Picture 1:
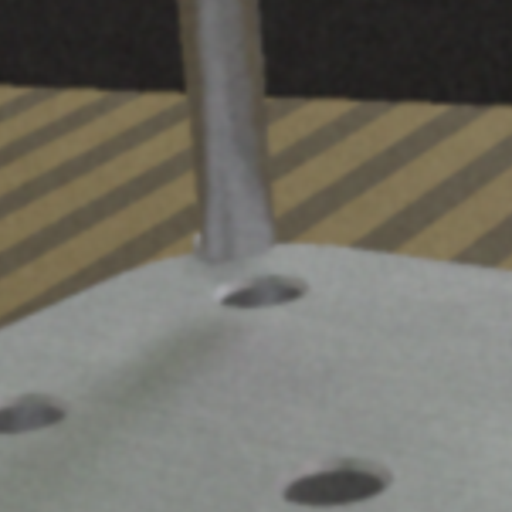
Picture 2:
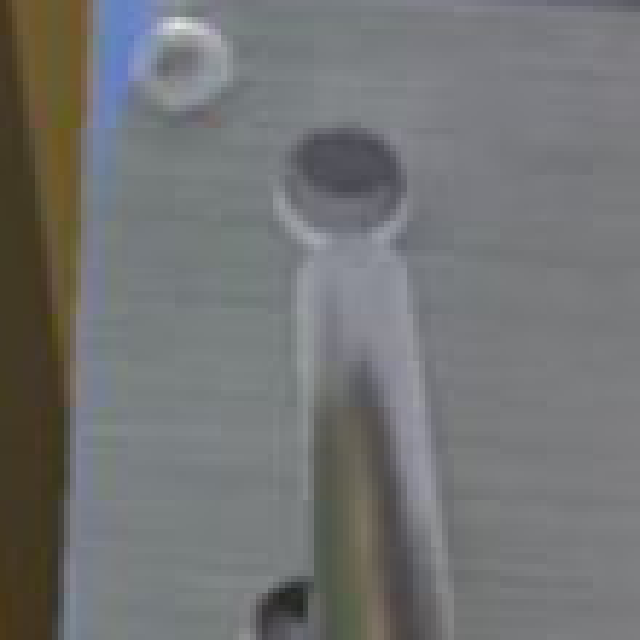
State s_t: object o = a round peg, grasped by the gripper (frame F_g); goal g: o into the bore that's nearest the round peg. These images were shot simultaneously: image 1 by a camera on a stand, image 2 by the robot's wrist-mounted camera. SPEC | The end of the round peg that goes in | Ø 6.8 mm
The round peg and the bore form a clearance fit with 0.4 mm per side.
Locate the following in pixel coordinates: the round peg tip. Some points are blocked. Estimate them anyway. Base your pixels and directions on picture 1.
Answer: (238, 243)

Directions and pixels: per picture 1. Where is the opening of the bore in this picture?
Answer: (261, 291)

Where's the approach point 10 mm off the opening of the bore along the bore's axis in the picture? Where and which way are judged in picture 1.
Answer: (250, 186)

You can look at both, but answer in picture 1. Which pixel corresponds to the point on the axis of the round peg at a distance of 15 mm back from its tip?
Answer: (225, 86)

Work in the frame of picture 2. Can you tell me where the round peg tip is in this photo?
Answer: (351, 281)

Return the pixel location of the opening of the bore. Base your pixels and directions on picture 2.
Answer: (343, 189)

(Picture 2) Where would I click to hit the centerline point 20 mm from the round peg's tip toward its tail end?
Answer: (368, 465)

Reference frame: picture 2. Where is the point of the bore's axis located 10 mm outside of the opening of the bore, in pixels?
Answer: (337, 255)

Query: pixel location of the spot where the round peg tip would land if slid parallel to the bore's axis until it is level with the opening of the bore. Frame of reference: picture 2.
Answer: (355, 242)

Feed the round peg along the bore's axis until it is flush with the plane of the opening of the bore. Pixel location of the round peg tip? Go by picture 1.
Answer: (245, 305)

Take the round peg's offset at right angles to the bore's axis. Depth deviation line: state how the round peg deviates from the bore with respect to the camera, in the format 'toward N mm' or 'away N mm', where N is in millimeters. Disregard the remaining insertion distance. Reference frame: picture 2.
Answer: away 4 mm

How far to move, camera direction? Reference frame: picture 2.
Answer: 4 mm toward the camera.

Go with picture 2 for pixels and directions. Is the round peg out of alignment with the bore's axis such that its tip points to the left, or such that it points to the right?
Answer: Left

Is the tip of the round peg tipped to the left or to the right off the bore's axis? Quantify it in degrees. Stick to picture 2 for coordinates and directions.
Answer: 5 degrees left

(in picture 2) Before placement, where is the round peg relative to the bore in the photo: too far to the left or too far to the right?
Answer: It's too far to the right.

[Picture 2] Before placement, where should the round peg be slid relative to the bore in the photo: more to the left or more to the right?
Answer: It should be slid more to the left.

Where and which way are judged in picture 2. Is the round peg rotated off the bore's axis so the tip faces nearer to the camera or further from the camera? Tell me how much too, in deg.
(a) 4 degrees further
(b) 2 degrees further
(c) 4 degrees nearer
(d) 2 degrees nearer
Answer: c

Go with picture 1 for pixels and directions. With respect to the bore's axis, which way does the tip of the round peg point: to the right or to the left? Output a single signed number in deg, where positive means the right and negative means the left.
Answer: -1
